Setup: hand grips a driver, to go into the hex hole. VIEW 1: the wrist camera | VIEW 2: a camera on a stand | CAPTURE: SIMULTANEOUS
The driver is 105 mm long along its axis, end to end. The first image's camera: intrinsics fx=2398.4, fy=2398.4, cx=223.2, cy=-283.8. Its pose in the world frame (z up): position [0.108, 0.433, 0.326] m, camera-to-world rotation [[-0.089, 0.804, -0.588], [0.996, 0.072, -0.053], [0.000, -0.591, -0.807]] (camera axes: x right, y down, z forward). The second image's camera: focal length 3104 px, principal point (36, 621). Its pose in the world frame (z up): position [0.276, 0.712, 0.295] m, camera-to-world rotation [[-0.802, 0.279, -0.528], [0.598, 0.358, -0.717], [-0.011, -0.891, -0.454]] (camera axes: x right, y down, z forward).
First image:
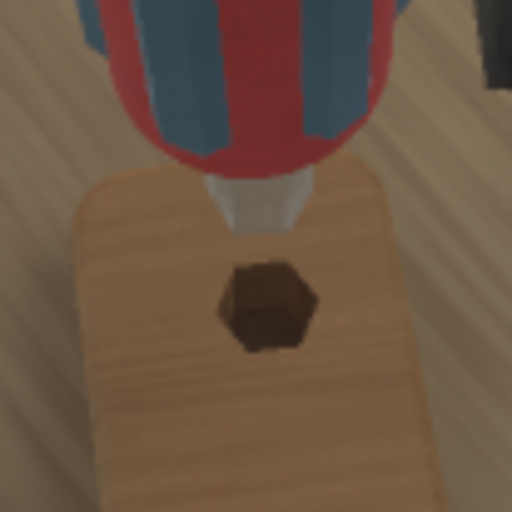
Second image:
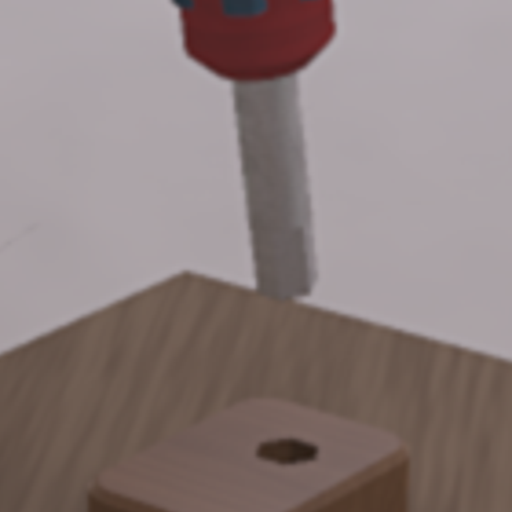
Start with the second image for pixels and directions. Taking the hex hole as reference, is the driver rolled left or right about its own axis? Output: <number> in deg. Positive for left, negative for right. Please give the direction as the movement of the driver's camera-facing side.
+8

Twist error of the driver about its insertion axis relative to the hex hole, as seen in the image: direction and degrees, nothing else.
clockwise 8°

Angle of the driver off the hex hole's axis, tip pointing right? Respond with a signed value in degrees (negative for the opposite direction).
+7

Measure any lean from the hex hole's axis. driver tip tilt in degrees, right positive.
7

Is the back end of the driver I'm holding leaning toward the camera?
Yes.

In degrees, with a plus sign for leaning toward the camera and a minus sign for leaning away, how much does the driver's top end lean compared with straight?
+5°

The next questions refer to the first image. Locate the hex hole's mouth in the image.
(267, 306)

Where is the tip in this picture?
(260, 191)

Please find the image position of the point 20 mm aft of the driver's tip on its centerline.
(254, 110)

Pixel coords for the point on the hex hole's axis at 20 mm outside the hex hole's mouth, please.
(271, 207)

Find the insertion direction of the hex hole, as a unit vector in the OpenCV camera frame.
[0.00, 0.59, 0.81]

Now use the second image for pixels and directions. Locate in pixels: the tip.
(287, 289)

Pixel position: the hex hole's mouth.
(287, 451)

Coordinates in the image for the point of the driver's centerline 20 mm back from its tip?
(271, 145)

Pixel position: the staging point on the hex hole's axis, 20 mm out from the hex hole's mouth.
(291, 309)

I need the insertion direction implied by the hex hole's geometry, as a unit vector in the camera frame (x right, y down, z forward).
[0.01, 0.89, 0.45]

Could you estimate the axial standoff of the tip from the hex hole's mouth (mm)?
22.5 mm

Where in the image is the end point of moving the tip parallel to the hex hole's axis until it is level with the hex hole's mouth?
(283, 449)

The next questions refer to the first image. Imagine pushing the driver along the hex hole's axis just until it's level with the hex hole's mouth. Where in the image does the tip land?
(257, 304)
